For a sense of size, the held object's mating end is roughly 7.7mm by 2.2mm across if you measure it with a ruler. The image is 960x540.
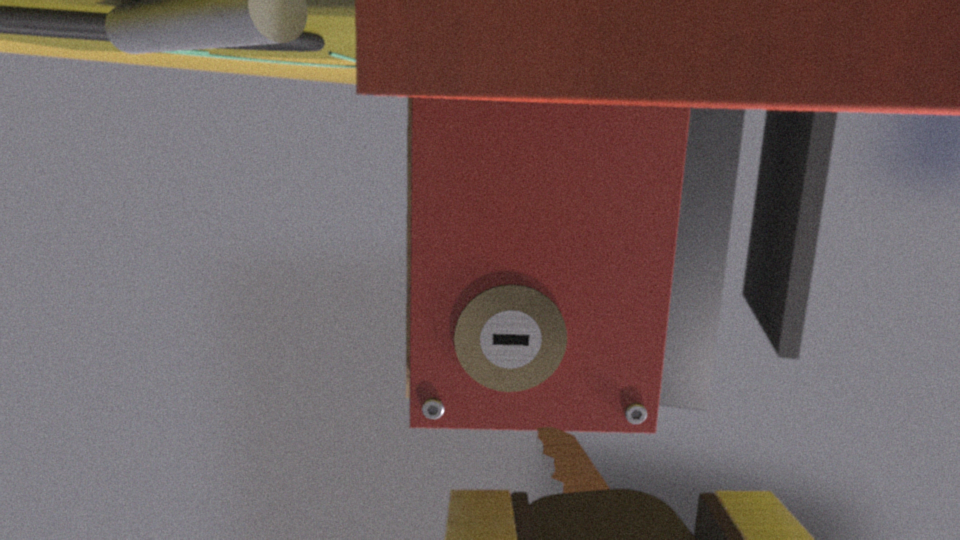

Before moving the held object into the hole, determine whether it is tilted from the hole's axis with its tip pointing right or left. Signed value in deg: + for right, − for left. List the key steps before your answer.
Tip at (544, 433)
20 mm back along its center line: (588, 508)
If it were straight, that would be at (560, 507)
The difference has a component of 27.4 px right
At about 7.74 px/mm, that's 27.4 / 7.74 = 3.5 mm
Its tail end leans asin(3.5 / 20) = 10° that way, so its tip points left
Answer: -10
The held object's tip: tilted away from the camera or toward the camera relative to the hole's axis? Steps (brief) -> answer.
Tip at (544, 433)
20 mm back along its center line: (588, 508)
If it were straight, that would be at (560, 507)
The difference has a component of 7.7 px away from the camera
At about 6.8 px/mm, that's 7.7 / 6.8 = 1.1 mm
Its tail end leans asin(1.1 / 20) = 3° that way, so its tip points toward the camera
Answer: toward
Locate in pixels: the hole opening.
(510, 339)
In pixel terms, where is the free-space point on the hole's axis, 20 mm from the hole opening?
(516, 375)
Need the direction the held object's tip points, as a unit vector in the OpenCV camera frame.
[-0.20, -0.26, 0.95]
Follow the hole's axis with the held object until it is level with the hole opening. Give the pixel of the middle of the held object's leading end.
(522, 337)
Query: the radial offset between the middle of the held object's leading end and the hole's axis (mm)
2.7
